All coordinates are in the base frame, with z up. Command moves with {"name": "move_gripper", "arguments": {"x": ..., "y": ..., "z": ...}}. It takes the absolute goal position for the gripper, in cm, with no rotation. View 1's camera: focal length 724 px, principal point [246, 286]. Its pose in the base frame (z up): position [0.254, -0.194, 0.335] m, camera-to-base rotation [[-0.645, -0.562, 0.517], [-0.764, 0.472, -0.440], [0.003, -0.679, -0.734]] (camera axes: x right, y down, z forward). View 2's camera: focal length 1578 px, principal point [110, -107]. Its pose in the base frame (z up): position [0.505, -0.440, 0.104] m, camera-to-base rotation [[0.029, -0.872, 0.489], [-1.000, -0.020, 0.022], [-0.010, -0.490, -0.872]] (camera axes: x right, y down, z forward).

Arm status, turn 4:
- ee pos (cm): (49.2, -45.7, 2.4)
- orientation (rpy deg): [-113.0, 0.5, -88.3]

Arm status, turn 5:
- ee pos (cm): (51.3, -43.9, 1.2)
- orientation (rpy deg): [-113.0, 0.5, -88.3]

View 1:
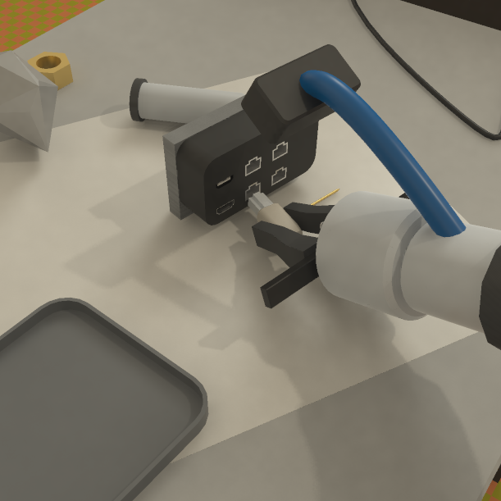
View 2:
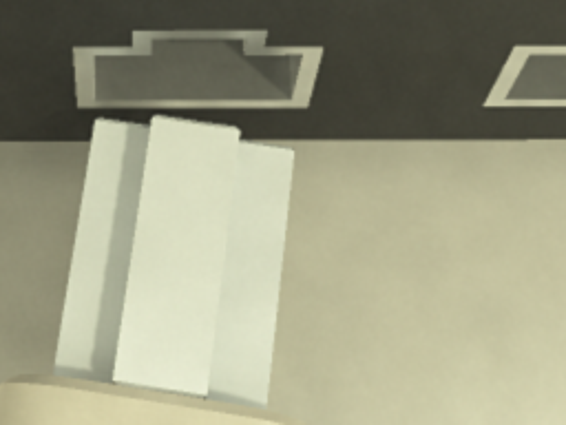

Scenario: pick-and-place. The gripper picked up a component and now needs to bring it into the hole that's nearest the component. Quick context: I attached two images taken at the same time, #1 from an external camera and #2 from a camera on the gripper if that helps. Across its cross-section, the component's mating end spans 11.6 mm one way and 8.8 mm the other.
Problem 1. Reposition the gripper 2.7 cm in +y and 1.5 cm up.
{"name": "move_gripper", "arguments": {"x": 51.3, "y": -41.2, "z": 2.7}}
